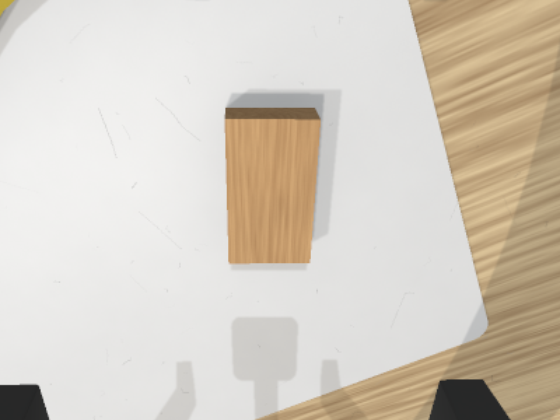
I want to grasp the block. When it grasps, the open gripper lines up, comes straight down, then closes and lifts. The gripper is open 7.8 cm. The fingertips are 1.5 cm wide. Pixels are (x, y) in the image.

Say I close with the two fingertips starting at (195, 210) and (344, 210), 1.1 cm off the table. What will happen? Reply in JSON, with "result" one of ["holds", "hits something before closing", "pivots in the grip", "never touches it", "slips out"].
{"result": "holds"}
